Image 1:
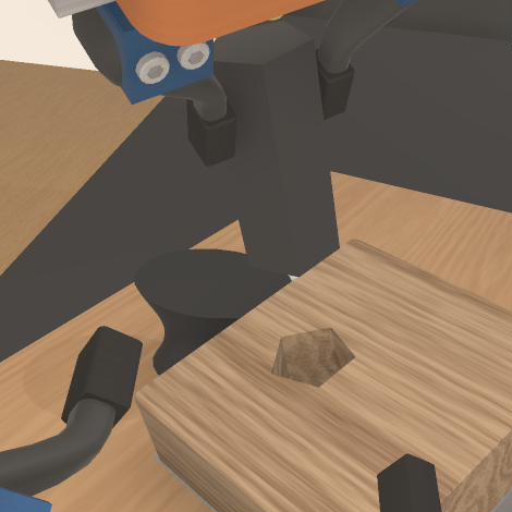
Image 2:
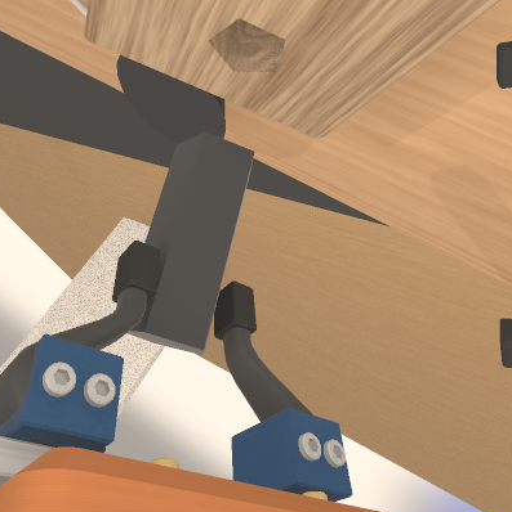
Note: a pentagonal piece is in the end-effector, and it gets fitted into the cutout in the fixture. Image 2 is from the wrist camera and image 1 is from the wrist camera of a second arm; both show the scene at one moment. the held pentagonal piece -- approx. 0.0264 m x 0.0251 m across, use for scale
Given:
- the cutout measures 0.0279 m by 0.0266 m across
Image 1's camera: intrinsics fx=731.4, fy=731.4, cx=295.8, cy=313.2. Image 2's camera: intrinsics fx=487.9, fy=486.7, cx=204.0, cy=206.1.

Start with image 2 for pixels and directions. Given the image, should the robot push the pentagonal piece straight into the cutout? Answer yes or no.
Yes. It's lined up and straight, so push it straight in.
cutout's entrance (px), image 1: (311, 355)
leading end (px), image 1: (292, 248)
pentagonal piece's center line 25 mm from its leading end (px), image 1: (279, 173)
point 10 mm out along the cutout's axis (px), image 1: (307, 333)
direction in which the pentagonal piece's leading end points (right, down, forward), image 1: [0.14, 0.75, 0.65]
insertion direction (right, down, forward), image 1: [0.13, 0.75, 0.65]
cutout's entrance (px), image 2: (248, 49)
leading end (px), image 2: (218, 155)
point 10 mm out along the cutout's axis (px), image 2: (242, 72)
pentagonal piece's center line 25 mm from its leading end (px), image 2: (197, 226)
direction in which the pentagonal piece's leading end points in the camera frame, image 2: [0.26, -0.90, 0.36]
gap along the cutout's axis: 43.5 mm
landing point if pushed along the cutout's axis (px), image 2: (248, 50)
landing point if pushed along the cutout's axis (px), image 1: (310, 355)
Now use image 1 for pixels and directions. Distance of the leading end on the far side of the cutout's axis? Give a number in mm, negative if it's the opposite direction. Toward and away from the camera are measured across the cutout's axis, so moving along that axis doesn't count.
+0.2
